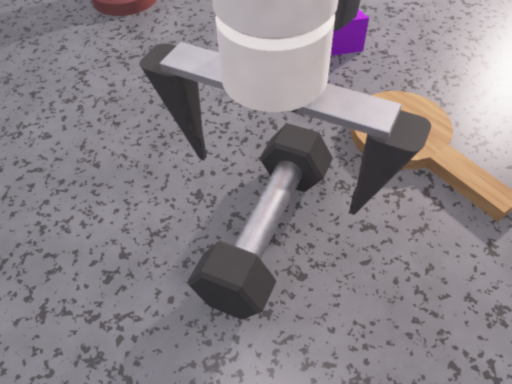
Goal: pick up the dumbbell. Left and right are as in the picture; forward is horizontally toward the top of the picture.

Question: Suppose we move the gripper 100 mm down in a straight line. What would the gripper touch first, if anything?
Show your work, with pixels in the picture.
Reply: Path of the gripper's tip: [274, 183] to [273, 258]
Height above the table: 91 mm to -9 mm
After 93 mm, a finger hits the table at [335, 281].
Answer: The table
